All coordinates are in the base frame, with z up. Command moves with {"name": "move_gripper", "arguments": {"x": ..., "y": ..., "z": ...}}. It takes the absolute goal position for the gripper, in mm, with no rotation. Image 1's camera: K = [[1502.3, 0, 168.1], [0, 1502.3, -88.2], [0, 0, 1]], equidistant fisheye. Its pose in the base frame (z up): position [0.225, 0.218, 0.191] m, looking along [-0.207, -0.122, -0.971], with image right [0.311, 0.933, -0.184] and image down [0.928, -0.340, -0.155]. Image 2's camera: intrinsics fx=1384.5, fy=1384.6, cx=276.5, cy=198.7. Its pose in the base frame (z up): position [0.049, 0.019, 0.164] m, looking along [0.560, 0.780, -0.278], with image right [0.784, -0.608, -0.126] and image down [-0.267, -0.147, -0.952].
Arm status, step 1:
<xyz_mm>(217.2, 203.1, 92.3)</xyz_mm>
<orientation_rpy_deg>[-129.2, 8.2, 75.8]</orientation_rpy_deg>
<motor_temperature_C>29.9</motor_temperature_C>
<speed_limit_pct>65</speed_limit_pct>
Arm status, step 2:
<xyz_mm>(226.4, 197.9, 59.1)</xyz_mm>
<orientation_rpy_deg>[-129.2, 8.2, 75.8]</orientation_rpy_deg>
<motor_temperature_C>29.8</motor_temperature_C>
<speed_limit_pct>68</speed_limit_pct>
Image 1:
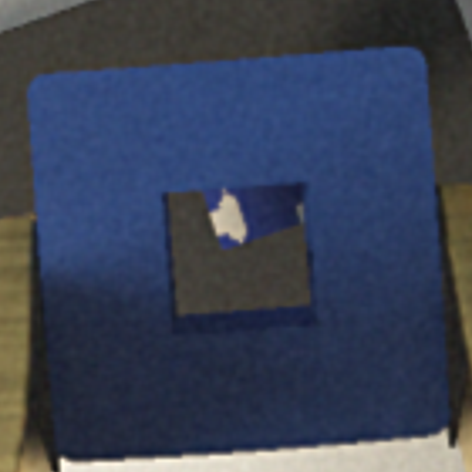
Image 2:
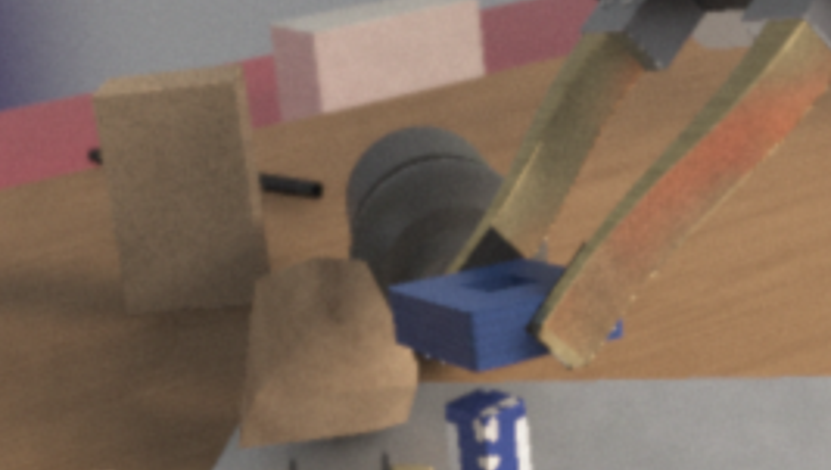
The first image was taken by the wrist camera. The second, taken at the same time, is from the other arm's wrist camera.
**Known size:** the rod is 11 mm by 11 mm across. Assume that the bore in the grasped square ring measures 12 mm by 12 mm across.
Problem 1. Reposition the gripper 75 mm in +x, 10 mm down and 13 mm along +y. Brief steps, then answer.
Now at (226.4, 197.9, 59.1)
Move by (75.0, 13.0, -10.0)
x: 226.4 + 75.0 = 301.4
y: 197.9 + 13.0 = 210.9
z: 59.1 - 10.0 = 49.1
So: {"name": "move_gripper", "arguments": {"x": 301.4, "y": 210.9, "z": 49.1}}
